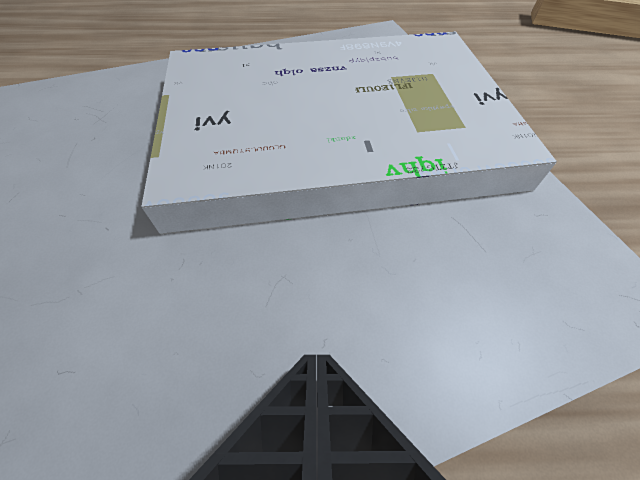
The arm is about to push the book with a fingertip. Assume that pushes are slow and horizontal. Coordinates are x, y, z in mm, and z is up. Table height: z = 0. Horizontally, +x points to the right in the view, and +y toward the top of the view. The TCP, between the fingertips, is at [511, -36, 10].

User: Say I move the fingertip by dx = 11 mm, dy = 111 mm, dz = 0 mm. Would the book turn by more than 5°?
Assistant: No.

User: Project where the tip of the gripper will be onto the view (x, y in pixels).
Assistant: [338, 148]
